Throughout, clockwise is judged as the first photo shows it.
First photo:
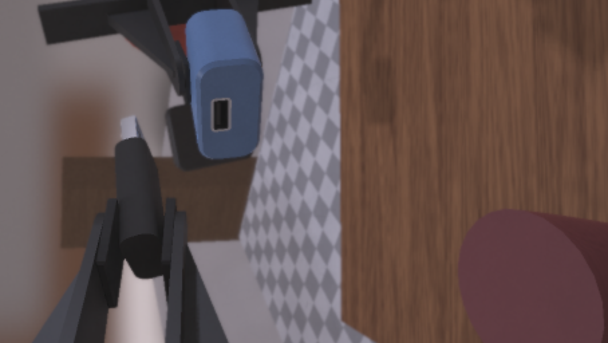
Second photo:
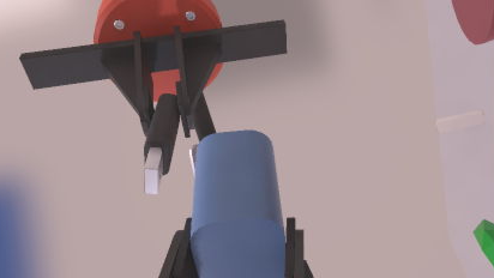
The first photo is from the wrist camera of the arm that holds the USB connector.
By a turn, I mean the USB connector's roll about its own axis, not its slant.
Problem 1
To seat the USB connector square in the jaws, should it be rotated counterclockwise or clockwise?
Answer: clockwise
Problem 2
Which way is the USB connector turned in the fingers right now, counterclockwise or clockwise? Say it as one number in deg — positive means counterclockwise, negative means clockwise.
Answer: +12
